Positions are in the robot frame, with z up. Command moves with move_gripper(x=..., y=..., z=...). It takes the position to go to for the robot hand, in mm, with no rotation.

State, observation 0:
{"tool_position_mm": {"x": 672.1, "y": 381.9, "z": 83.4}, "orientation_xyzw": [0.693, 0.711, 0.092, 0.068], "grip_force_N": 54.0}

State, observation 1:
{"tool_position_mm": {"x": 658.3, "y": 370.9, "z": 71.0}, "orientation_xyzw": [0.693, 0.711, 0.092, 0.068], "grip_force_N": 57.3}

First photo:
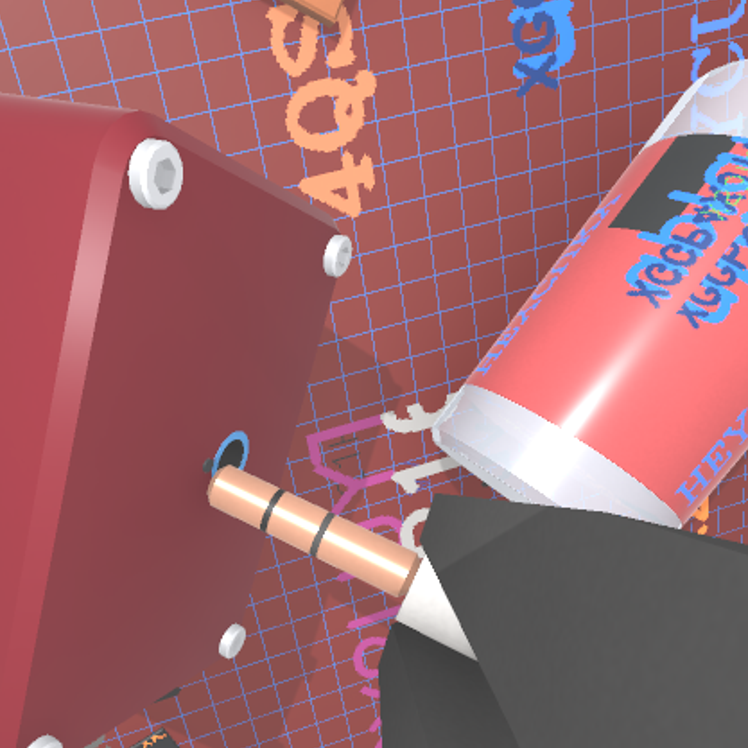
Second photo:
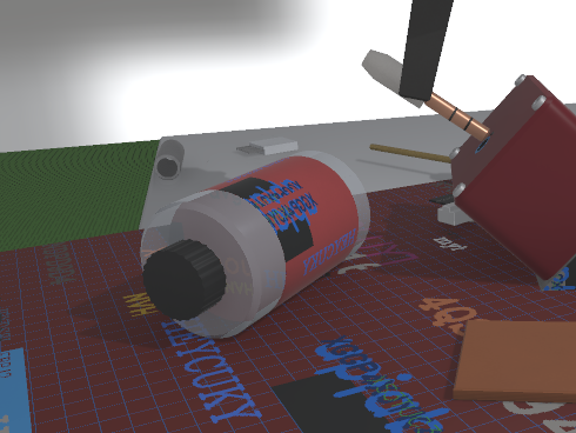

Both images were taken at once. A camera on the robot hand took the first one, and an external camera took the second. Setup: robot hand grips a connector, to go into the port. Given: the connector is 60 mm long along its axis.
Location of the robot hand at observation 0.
{"x": 672.1, "y": 381.9, "z": 83.4}
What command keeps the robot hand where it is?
move_gripper(x=658.3, y=370.9, z=71.0)
